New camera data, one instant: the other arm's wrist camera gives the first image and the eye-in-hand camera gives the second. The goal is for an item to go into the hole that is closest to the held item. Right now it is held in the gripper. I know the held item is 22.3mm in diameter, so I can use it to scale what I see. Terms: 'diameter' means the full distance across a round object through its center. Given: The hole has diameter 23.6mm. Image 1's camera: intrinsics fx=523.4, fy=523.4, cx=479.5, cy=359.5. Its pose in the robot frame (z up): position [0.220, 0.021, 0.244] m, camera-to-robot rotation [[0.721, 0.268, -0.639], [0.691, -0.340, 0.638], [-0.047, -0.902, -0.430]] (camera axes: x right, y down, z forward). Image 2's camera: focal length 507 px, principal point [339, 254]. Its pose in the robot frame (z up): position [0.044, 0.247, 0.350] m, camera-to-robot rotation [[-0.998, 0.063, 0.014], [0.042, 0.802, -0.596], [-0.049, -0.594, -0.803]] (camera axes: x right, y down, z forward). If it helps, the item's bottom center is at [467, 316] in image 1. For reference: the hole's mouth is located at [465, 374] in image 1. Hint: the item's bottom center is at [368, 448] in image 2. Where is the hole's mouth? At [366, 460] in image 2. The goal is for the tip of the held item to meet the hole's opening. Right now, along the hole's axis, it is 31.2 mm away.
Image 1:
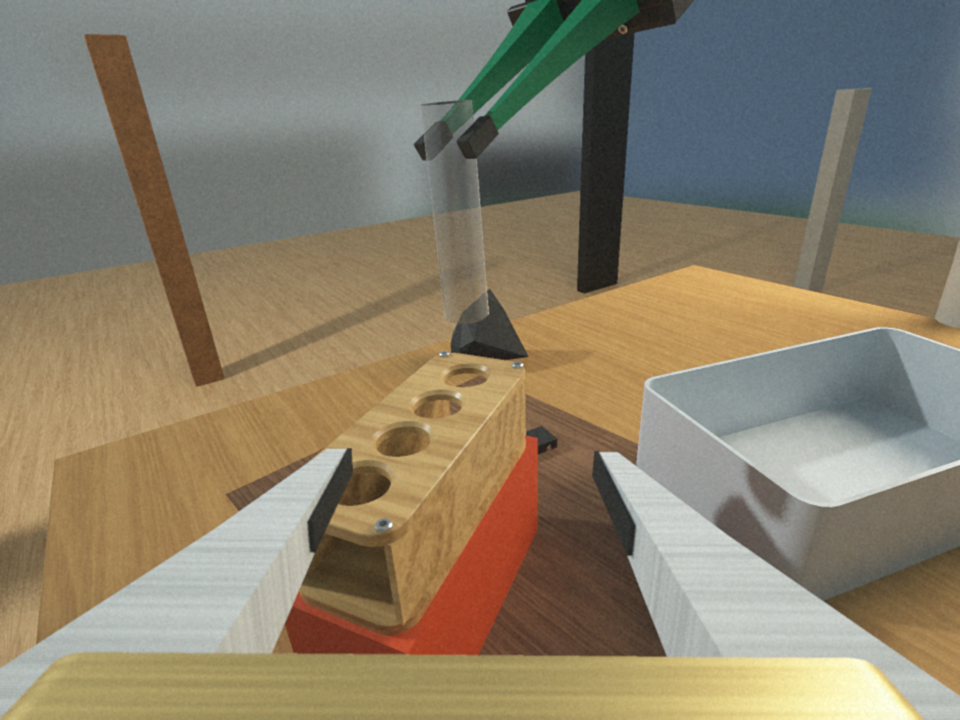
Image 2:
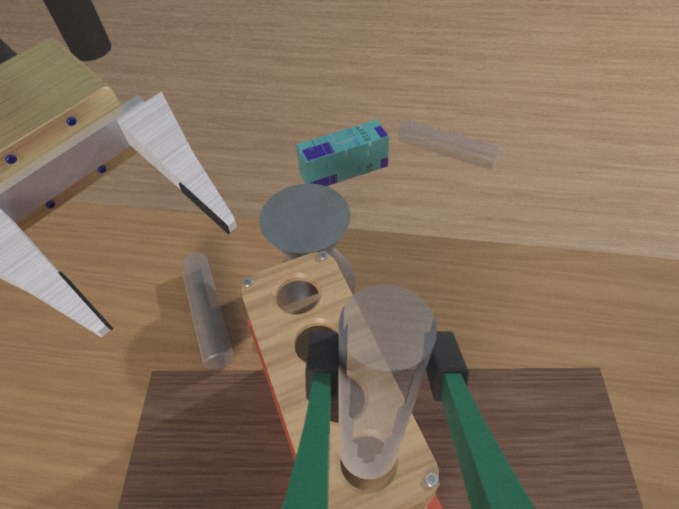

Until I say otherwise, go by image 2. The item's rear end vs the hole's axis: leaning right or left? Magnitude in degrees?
3 degrees right

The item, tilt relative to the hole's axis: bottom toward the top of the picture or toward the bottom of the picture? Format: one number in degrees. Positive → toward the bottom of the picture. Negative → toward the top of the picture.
0

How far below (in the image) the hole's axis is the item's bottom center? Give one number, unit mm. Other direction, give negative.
3.9

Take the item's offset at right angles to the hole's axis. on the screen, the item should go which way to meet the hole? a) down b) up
b
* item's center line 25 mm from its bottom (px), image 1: [462, 268]
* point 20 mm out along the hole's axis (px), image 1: [463, 339]
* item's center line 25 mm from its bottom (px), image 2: [371, 427]
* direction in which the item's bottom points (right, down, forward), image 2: [0.00, 0.60, 0.80]
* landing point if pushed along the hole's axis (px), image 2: [368, 469]
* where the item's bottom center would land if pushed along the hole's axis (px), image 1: [470, 372]
